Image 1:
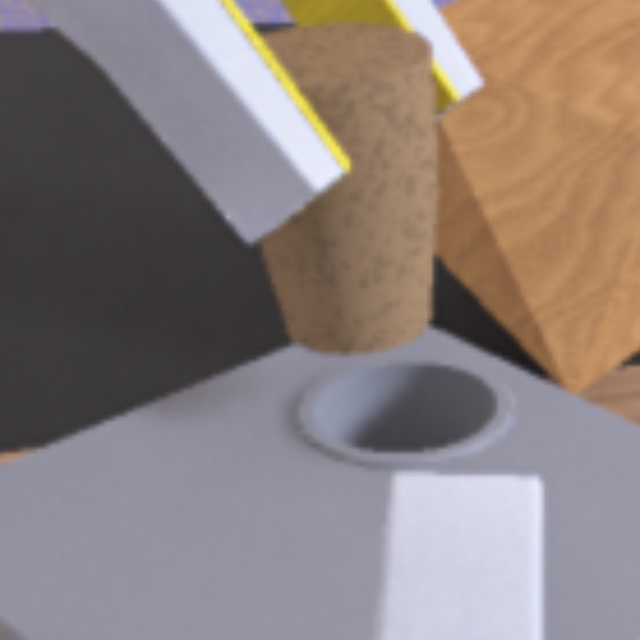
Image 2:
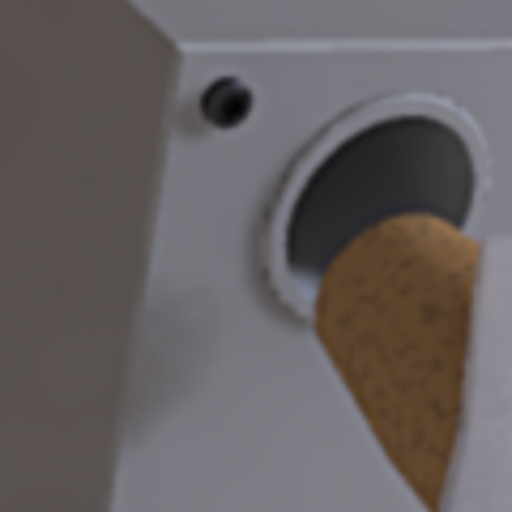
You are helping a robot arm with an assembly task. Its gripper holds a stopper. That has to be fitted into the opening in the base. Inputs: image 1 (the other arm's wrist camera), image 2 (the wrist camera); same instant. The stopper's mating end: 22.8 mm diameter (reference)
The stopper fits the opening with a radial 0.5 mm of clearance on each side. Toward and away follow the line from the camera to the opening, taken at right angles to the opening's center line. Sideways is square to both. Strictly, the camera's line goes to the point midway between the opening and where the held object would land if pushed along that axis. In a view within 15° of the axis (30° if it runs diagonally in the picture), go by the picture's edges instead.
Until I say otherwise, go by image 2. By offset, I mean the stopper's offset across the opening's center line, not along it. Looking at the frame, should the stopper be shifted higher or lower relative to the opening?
Higher
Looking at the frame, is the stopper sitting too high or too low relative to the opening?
Too low
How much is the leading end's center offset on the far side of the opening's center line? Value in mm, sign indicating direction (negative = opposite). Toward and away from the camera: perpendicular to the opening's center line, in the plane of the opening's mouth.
-3.1
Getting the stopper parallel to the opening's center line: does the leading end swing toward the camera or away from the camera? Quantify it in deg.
Toward, 1 degree
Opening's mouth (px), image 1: (405, 405)
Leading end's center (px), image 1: (359, 323)
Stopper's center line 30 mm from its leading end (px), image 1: (330, 87)
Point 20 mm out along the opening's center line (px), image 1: (395, 262)
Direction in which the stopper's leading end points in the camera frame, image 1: [0.04, 0.82, 0.57]
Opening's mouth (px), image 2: (383, 216)
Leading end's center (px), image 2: (391, 290)
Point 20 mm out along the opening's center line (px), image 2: (495, 317)
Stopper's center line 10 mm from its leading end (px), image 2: (444, 346)
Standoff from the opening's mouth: 10.5 mm
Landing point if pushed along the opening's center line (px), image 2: (335, 238)
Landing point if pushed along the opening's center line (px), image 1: (365, 396)
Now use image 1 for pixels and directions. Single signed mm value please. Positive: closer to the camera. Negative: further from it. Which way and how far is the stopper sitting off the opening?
-3.2
